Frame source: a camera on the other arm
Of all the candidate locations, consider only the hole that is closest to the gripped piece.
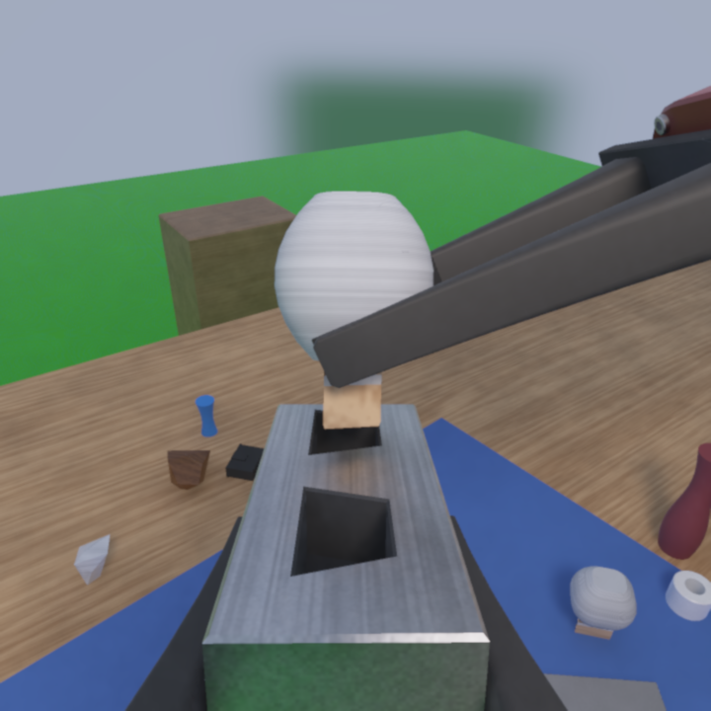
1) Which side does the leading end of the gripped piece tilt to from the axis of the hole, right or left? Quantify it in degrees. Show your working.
Leading end at [350, 419]
50 mm back along its center line: [354, 210]
If it were straight, that would be at [351, 207]
The difference has a component of 3.0 px right
At about 4.39 px/mm, that's 3.0 / 4.39 = 0.7 mm
Its tail end leans asin(0.7 / 50) = 1° that way, so its leading end points left
Answer: left, 1°

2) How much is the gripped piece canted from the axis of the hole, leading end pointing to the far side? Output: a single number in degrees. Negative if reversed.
-11

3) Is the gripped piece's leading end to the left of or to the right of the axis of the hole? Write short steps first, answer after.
Leading end at [350, 419], hole at [345, 430]
Gap along the axis ≈ 3.5 mm
Pushed straight in, it lands at [350, 432]
Its miss has a component of 4.8 px right
Scale that way ≈ 4.07 px/mm
Offset = 4.8 / 4.07 = 1.2 mm
Answer: right

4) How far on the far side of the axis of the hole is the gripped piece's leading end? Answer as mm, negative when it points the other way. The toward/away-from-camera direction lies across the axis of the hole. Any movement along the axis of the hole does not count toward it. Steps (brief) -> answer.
Leading end at [350, 419], hole at [345, 430]
Gap along the axis ≈ 3.5 mm
Pushed straight in, it lands at [350, 432]
Its miss has a component of 2.6 px to the near side
Scale that way ≈ 1.62 px/mm
Offset = 2.6 / 1.62 = 1.6 mm
Answer: -1.6
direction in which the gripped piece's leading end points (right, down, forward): [-0.02, 1.00, 0.08]
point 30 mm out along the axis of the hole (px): [345, 311]
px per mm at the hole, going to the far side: 1.6
